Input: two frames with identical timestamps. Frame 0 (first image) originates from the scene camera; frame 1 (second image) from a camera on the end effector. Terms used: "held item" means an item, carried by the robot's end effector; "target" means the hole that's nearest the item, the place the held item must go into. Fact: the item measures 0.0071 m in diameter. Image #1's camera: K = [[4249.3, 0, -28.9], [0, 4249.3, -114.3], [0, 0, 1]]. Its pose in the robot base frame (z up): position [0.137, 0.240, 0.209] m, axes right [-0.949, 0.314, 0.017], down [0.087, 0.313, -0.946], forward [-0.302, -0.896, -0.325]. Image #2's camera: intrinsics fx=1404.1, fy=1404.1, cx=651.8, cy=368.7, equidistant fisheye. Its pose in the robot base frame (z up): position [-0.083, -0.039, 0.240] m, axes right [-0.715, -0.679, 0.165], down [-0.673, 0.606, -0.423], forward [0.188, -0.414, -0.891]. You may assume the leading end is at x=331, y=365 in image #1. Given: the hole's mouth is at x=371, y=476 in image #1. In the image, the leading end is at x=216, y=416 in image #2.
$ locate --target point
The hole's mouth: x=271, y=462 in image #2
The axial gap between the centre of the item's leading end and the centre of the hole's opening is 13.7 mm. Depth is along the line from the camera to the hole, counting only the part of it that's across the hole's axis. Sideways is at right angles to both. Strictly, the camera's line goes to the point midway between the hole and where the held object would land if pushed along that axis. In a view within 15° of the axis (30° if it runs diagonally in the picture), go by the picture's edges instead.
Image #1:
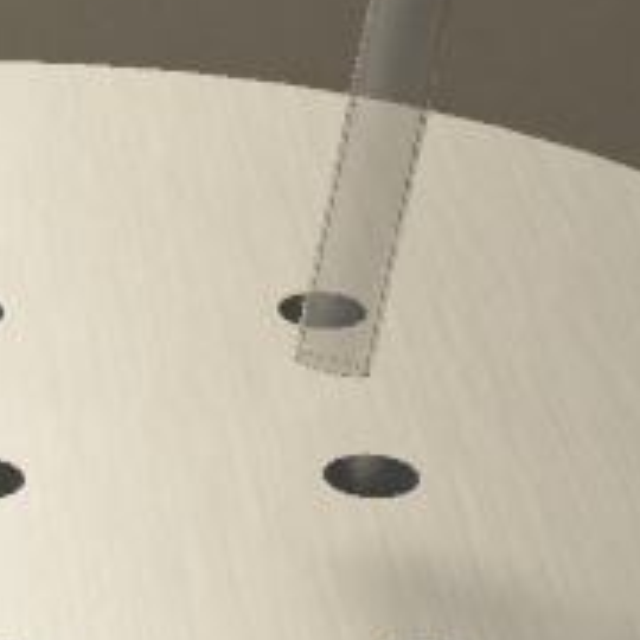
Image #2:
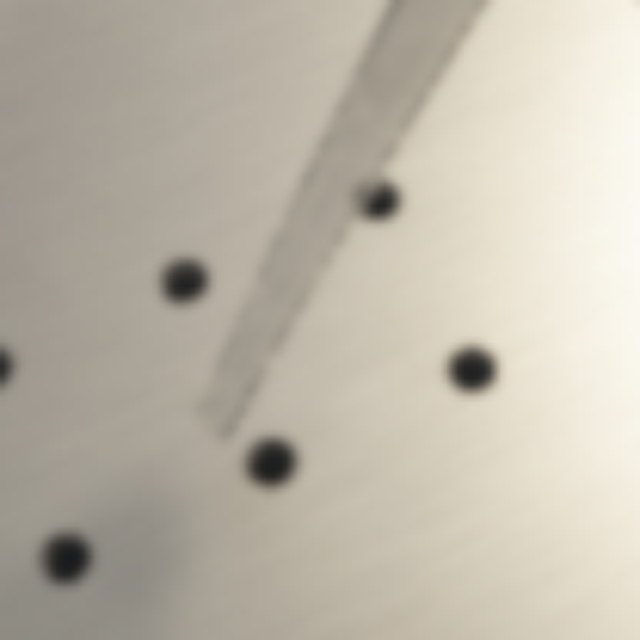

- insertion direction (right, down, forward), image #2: [-0.16, 0.42, 0.89]
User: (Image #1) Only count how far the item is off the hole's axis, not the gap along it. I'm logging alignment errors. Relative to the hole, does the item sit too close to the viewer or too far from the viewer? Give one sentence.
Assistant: It sits too close to the viewer.
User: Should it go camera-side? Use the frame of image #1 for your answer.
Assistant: No.
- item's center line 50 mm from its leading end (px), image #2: x=282, y=287
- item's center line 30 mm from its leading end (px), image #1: x=403, y=38
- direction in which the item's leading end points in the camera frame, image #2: [-0.43, 0.33, 0.84]
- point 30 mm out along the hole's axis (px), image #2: x=253, y=382
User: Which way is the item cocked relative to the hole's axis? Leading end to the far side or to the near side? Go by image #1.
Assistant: near side
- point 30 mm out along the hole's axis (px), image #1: x=387, y=171
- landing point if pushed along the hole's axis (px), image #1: x=325, y=504
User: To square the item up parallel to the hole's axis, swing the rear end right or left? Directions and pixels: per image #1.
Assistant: left
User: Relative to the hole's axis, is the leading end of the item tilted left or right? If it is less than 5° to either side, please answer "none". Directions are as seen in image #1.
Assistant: left
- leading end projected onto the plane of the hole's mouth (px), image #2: x=226, y=450
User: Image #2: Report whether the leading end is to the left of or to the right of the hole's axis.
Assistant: left
